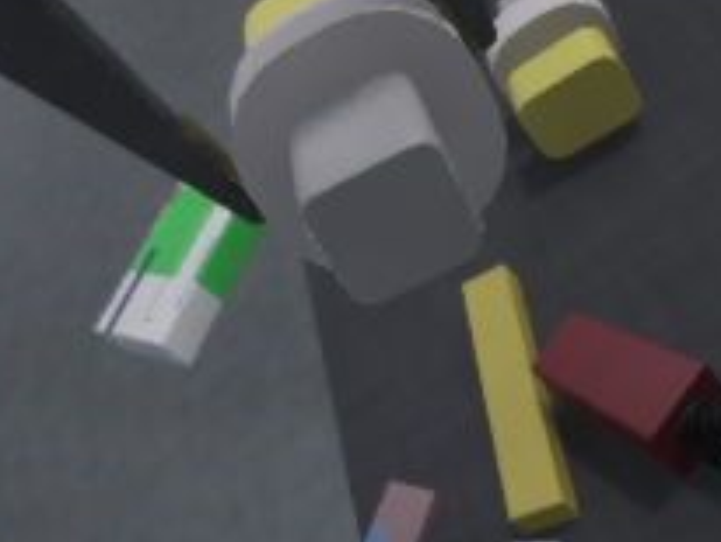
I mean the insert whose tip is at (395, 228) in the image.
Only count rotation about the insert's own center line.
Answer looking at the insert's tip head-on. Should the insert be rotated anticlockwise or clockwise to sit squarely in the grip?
anticlockwise
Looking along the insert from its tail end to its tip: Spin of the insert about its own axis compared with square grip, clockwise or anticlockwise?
anticlockwise
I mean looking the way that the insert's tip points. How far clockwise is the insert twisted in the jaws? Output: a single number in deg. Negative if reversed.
-11
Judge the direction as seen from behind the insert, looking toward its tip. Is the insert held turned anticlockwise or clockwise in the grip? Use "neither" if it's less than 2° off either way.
anticlockwise
